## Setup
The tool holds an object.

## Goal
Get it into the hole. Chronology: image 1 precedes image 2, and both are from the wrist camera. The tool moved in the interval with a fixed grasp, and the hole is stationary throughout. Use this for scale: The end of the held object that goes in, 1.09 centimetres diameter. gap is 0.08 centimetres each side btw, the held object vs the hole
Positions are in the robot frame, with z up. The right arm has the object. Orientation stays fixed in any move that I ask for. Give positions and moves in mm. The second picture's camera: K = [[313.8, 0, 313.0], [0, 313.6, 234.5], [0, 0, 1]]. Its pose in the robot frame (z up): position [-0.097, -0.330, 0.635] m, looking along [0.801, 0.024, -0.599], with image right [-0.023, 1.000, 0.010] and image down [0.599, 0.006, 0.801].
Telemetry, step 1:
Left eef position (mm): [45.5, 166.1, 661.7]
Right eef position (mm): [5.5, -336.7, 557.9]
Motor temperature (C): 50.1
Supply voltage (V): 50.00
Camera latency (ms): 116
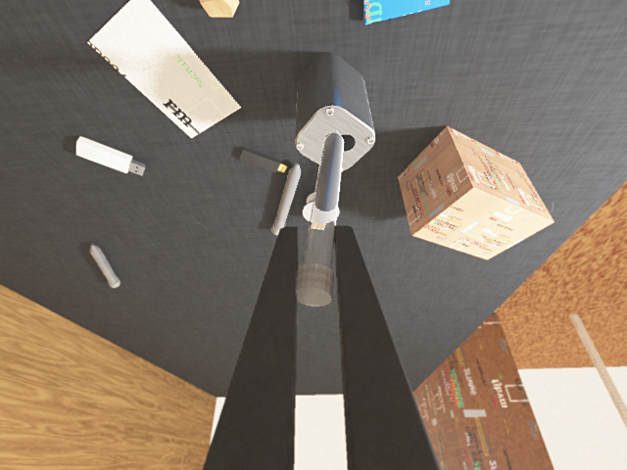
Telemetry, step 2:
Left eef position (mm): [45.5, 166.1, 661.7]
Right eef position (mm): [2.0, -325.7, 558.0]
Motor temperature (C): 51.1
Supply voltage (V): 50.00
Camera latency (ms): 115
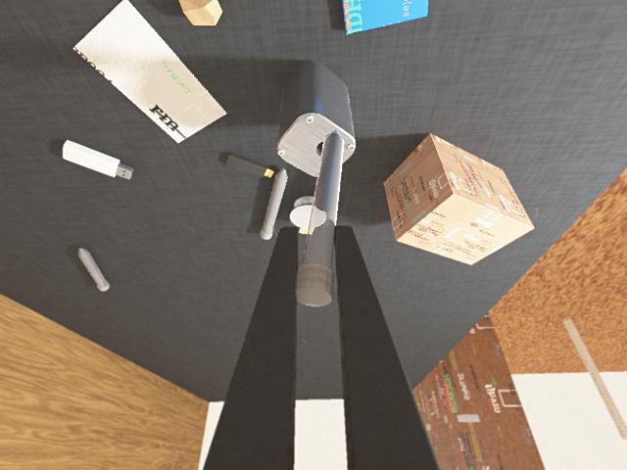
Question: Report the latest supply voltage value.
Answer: 50.00 V
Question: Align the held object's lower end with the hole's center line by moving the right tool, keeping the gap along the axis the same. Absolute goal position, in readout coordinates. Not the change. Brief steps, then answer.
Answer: Now at [2.0, -325.7, 558.0]
Move by [20.4, -3.5, 0.0]
x: 2.0 + 20.4 = 22.4
y: -325.7 - 3.5 = -329.2
z: 558.0 + 0.0 = 558.0
Final answer: [22.4, -329.2, 558.0]
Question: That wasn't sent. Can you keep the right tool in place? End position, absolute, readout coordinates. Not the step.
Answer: [2.0, -325.7, 558.0]
